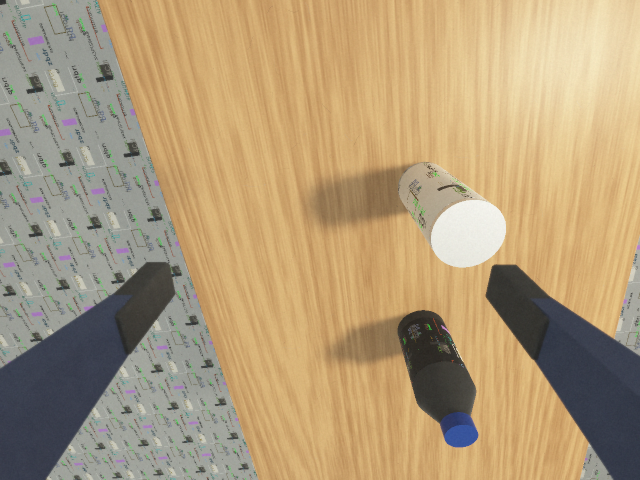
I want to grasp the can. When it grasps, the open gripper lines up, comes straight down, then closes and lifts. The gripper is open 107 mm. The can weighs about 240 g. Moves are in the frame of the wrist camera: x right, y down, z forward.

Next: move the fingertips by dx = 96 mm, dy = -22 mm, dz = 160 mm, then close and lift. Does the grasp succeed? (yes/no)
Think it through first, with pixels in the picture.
Open fingertips: (376, 229) and (511, 229)
Their height above the table: 107 mm
Way in: clear.
The fingers overlap it by 27 mm from their tips.
Width at the pads: 54 mm
Once gripped, the pads press on it head-on.
Weight: about 240 g
Center of mass: (440, 205), 6 mm horizontally from the middle of where it's gripped
The pads can hold that.
Answer: yes

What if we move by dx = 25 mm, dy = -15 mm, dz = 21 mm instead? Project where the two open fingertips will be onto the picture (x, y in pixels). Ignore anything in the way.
(258, 234) and (526, 236)

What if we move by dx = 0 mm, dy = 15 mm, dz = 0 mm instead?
(173, 322) and (487, 325)

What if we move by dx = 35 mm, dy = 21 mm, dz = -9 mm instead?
(271, 346) and (615, 351)
